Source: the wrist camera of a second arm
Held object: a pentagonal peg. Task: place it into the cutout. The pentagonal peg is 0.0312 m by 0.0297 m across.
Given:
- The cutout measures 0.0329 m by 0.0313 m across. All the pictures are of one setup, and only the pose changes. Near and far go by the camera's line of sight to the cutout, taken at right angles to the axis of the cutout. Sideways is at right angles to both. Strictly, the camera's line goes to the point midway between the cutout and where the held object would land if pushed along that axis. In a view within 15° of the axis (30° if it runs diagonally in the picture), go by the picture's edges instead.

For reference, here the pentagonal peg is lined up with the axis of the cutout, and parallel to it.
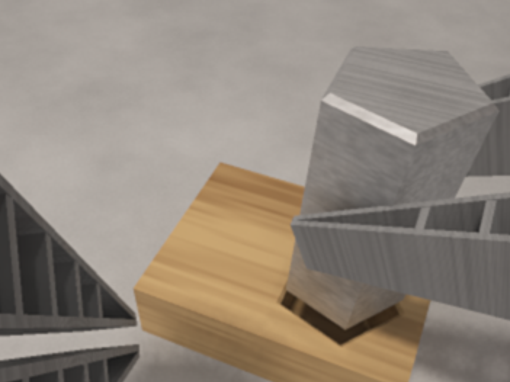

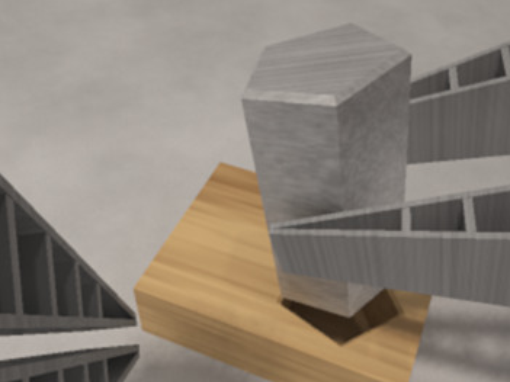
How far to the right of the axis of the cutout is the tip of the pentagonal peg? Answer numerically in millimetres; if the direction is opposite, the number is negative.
-2.1
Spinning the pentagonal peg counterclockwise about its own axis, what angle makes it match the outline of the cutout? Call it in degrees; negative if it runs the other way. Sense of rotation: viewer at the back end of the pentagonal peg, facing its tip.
-10
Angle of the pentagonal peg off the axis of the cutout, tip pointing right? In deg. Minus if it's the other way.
15
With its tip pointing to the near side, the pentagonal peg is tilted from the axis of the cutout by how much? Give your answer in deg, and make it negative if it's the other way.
1
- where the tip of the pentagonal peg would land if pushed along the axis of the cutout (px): (331, 291)
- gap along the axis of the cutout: 7.2 mm
